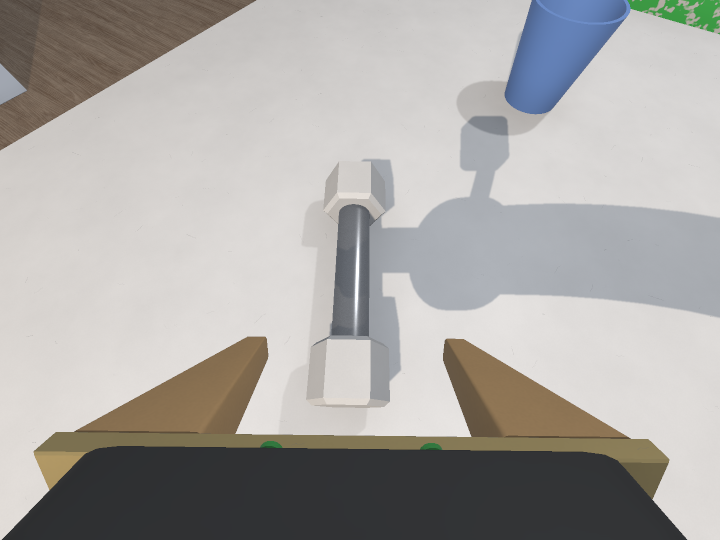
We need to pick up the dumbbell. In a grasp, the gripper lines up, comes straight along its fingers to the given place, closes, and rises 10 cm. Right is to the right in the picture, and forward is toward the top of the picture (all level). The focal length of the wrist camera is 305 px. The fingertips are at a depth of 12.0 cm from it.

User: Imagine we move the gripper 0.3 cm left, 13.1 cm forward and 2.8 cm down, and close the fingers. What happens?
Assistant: The fingers miss it, and close on air.
